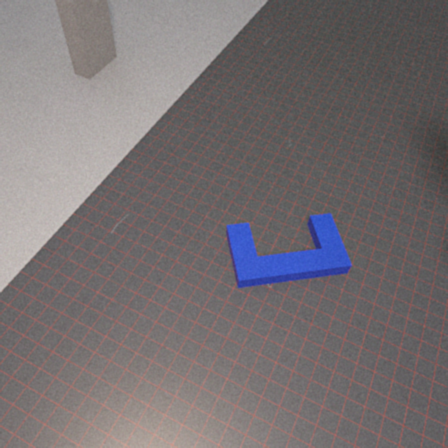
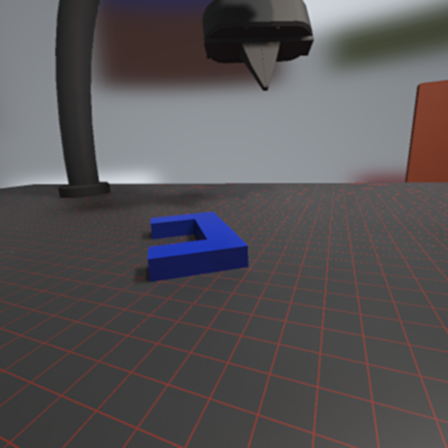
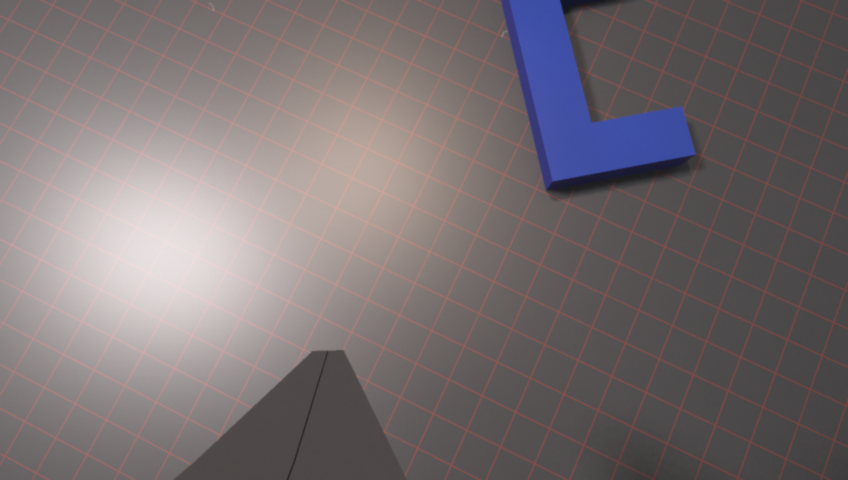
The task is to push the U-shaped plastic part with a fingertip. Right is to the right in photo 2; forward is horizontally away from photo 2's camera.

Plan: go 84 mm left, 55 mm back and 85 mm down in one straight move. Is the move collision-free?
Yes
